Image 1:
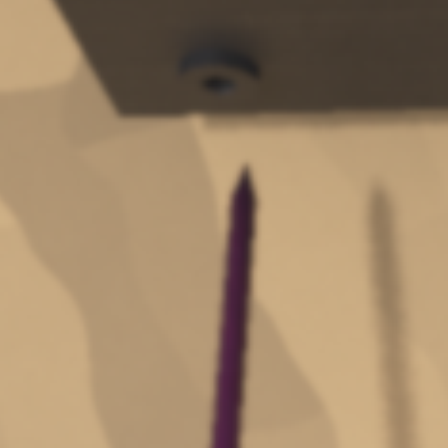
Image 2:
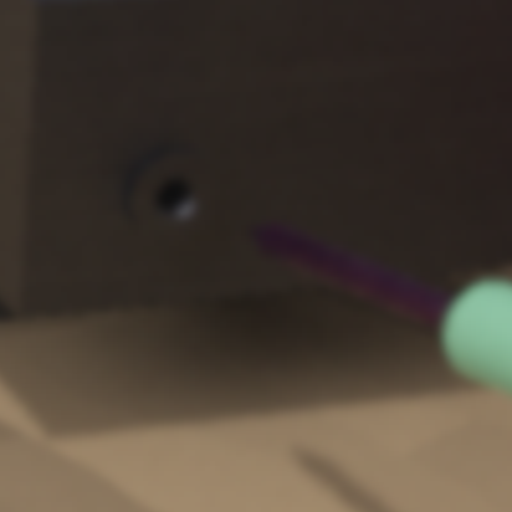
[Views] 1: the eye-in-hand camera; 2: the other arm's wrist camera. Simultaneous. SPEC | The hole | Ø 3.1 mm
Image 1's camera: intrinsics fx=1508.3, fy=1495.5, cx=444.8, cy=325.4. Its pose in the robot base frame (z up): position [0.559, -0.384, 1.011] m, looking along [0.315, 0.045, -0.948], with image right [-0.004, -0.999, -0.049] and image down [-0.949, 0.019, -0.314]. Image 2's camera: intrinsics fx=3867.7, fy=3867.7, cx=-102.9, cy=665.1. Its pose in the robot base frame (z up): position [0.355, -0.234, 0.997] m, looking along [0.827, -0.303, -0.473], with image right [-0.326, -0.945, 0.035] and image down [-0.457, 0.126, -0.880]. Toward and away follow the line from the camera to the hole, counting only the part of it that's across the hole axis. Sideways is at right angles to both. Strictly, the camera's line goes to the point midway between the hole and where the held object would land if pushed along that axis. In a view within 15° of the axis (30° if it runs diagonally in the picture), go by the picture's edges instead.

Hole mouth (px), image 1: (218, 85)
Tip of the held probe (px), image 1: (246, 164)
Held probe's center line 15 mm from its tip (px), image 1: (236, 299)
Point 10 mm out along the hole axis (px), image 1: (214, 179)
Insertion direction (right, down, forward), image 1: [0.00, -0.95, 0.31]
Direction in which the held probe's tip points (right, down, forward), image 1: [0.00, -0.87, 0.49]
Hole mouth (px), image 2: (175, 197)
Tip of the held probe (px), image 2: (251, 230)
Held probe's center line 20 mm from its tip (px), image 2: (361, 277)
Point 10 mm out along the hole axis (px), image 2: (223, 242)
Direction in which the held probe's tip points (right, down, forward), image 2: [-0.34, -0.28, 0.90]
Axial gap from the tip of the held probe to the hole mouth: 9 mm
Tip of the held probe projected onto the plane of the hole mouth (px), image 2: (209, 192)
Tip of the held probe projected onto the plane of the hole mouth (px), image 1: (249, 83)

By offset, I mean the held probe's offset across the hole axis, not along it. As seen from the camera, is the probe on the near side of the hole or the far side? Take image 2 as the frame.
far

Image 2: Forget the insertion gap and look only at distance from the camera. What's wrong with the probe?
Too far from the camera.

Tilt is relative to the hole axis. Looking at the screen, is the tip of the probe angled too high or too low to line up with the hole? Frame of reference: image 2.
Too low

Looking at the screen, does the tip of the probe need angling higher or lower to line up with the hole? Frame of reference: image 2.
Higher

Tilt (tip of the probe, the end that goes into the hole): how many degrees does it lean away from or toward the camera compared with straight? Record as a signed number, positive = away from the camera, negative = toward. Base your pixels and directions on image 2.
7.2°

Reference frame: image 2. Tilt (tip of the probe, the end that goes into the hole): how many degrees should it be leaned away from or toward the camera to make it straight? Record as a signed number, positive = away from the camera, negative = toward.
-7.2°

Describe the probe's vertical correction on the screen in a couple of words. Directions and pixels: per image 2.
Move it down

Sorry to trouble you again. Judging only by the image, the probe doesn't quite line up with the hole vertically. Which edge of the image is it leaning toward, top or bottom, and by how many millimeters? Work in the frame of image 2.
Top, 2 mm
